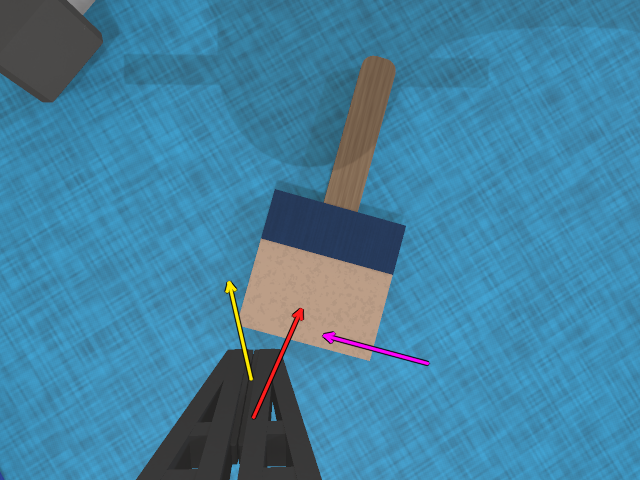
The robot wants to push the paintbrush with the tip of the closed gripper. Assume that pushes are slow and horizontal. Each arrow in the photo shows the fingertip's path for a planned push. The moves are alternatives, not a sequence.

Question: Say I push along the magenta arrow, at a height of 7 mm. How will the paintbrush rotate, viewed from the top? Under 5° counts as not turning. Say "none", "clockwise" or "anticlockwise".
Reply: clockwise

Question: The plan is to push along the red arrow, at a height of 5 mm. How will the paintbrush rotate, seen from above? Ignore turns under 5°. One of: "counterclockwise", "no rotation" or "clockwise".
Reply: no rotation
